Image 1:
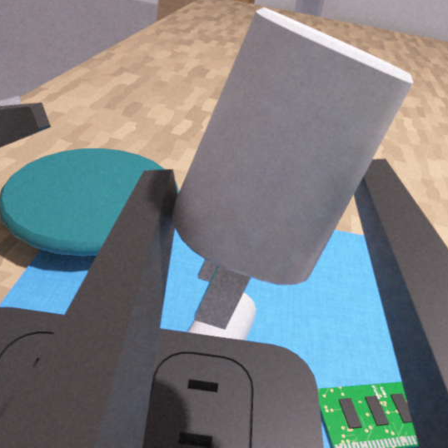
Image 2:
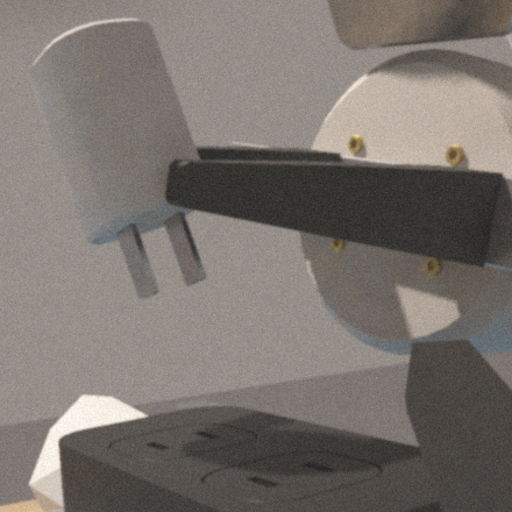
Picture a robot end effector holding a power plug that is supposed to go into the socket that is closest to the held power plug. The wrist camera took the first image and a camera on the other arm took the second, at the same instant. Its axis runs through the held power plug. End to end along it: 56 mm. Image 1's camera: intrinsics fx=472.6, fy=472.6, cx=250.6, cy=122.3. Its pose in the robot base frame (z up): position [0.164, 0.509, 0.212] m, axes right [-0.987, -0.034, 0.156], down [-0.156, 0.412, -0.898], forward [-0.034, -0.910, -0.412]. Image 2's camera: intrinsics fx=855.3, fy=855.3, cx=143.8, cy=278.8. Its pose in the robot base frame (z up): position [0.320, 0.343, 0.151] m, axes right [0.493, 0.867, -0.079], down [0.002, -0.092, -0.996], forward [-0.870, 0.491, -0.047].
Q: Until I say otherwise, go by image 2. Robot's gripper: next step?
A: Tilt the power plug's top 15° to the right and 8° nearer to the camera, pivoting on its tip. Twist it 3° clockwise, as seen from its top. Shift the power plug 1 mm to the left and 2 mm further from the camera. Then guide it straight in.
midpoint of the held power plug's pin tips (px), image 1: (210, 301)
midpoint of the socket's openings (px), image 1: (199, 411)
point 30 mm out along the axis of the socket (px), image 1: (216, 315)
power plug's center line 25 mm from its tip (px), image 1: (260, 195)
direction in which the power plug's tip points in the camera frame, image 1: [-0.40, 0.88, 0.25]
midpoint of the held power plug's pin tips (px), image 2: (173, 289)
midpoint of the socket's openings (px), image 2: (182, 440)
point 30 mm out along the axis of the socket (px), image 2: (172, 303)
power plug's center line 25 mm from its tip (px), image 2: (135, 181)
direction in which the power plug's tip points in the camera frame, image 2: [0.33, 0.94, -0.09]
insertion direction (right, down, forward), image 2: [0.08, 1.00, 0.05]
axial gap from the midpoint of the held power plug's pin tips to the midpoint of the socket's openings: 33 mm
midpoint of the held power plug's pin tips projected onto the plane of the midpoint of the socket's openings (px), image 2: (185, 442)
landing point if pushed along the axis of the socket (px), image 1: (192, 408)
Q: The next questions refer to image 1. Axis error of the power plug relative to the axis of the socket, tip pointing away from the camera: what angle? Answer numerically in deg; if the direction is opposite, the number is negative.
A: -9
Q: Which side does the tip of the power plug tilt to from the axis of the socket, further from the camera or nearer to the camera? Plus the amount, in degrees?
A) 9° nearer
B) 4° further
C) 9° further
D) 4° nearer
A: A
